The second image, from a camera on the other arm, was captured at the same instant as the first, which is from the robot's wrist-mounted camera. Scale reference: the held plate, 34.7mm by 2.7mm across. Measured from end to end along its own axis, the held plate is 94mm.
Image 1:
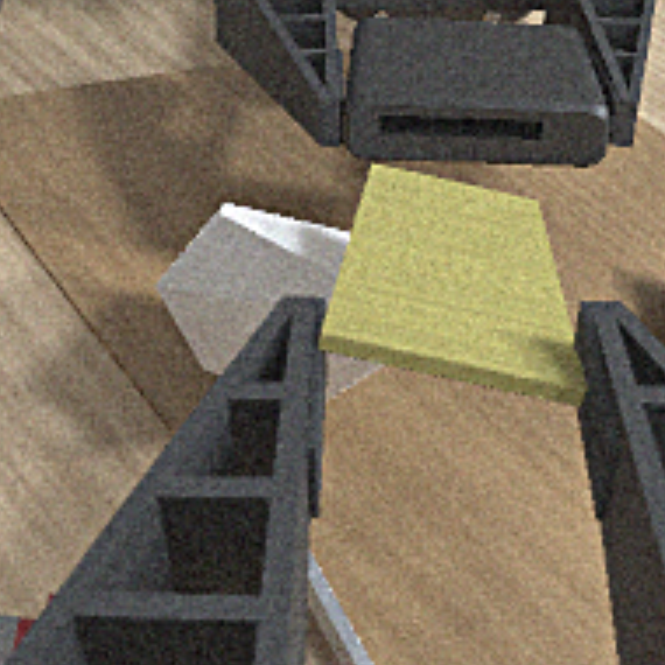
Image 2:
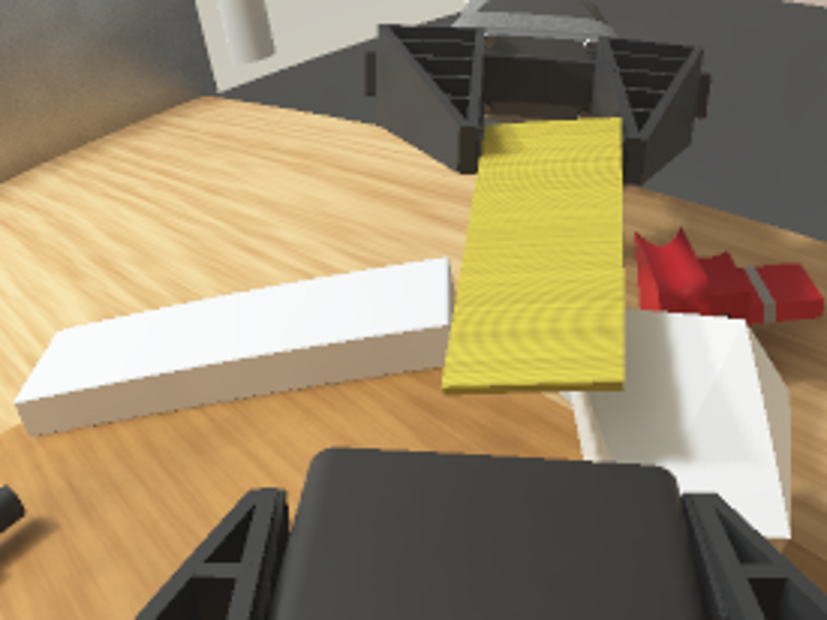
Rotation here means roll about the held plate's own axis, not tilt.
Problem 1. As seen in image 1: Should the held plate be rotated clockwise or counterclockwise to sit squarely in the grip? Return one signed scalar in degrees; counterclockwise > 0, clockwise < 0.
11

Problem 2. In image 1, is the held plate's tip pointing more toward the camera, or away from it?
Away
